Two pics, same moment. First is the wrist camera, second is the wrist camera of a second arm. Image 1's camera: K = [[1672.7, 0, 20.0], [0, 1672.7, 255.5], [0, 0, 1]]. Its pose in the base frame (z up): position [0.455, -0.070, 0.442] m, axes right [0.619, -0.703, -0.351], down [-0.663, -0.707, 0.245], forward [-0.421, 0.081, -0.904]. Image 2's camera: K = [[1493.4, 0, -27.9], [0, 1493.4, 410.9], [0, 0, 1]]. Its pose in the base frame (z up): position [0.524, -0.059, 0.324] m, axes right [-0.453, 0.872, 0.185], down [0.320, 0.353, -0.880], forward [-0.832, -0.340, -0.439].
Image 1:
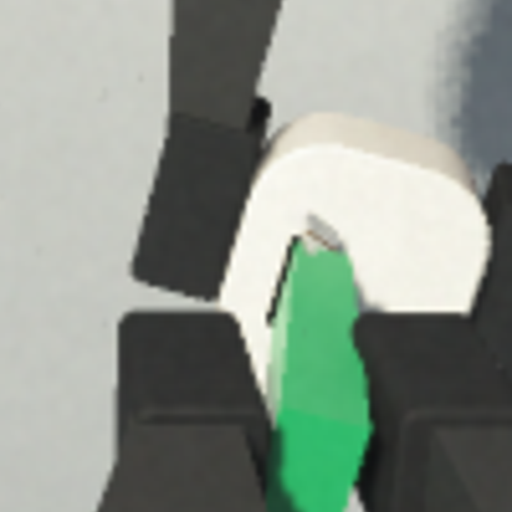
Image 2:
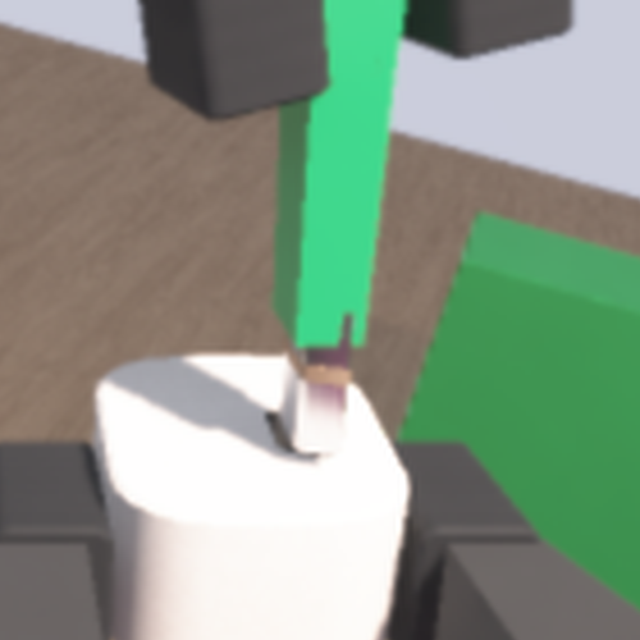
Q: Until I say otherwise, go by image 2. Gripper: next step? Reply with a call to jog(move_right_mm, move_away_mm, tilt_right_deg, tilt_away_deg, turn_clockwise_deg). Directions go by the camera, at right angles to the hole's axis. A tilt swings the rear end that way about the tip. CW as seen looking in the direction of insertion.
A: jog(-0.9, 4.3, 2, -2, 2)
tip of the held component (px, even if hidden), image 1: [312, 254]
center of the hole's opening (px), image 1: [300, 286]
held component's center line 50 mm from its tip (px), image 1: [305, 477]
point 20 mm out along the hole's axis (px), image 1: [295, 352]
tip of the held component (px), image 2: [307, 435]
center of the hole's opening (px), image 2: [297, 430]
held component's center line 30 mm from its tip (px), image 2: [333, 101]
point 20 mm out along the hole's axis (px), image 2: [319, 225]
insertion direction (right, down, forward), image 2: [0.00, 0.90, 0.44]
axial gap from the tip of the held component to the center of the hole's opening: 1.7 mm
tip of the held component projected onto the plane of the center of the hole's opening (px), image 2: [305, 452]
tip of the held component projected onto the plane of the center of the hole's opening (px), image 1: [312, 249]
